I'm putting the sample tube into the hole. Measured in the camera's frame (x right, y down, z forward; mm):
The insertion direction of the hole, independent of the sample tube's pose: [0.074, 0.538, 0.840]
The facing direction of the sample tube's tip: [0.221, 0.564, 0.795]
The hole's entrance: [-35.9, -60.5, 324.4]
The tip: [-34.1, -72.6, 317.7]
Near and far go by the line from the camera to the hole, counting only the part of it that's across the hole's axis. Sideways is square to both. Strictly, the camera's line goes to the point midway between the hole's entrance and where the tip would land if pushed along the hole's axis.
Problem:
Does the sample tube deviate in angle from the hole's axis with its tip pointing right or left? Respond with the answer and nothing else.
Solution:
right
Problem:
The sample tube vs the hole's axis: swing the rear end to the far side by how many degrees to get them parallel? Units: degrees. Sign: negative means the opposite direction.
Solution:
-5
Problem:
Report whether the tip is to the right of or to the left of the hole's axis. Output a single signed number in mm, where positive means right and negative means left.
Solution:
4.1
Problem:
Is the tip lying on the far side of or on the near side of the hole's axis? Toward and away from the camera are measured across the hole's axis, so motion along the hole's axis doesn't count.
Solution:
far side
